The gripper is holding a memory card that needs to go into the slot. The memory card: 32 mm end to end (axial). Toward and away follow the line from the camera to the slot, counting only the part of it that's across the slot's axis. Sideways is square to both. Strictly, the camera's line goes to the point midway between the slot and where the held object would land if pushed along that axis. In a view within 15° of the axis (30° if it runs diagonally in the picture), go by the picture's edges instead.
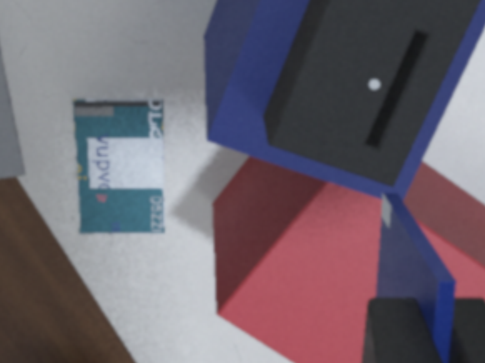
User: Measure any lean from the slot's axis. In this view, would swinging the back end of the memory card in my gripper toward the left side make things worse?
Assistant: No

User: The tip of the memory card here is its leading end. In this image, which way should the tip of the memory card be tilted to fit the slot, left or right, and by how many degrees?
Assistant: Right, 3 degrees

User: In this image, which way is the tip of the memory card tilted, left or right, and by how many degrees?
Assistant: Left, 3 degrees

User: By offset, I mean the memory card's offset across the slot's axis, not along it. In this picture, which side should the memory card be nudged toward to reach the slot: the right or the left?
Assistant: It should be nudged toward the right.

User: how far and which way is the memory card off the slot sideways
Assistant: 15 mm left

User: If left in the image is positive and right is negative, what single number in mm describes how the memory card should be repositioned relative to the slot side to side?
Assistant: -15 mm

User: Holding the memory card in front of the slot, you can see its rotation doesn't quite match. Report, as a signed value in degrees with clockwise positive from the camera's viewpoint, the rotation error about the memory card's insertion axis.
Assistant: -19 degrees

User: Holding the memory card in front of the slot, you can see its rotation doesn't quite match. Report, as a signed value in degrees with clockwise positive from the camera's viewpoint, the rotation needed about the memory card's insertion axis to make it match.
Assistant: +19 degrees

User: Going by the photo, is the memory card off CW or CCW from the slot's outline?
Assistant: It's off 19° CCW.

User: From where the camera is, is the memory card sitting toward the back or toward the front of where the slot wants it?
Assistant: back
